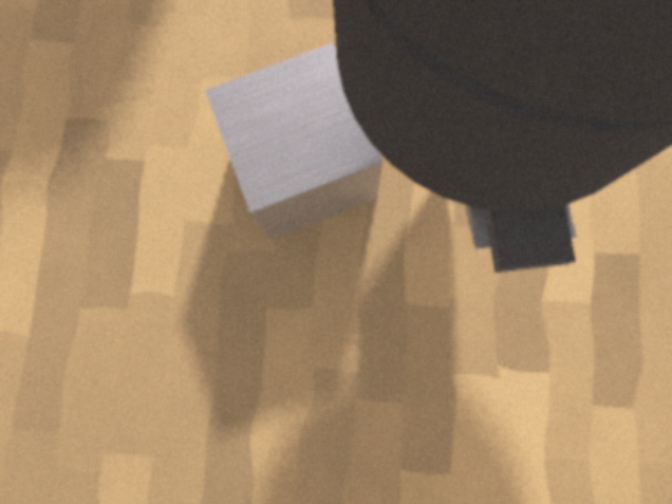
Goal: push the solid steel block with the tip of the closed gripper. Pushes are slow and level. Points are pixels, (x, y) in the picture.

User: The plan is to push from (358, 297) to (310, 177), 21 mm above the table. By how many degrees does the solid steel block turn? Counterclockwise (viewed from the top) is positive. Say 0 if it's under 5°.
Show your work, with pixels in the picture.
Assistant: In the picture, it goes mostly up.
The center of mass is at (299, 149).
The push's line passes through the center of mass.
Pushing up, through the center of mass, slides it with almost no turn.
Answer: 0
